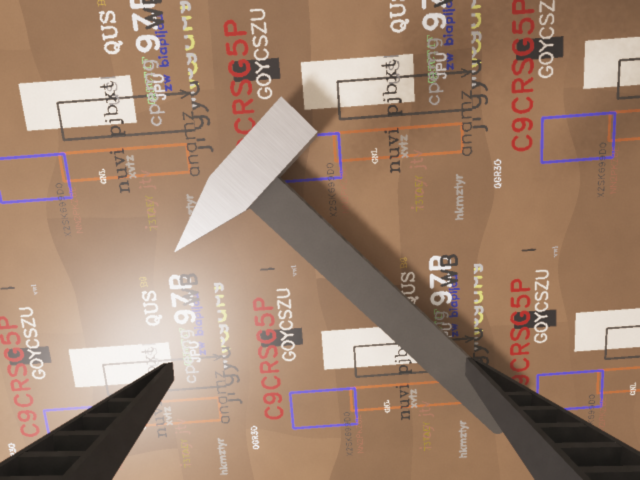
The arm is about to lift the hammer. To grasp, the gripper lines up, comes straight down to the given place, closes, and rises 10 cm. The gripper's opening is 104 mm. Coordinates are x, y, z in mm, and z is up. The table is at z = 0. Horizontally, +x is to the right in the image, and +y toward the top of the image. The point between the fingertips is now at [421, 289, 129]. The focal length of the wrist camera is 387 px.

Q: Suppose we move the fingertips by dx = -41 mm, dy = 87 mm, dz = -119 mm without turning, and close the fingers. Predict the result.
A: It swings in the fingers, since they grip too far from its center of mass.
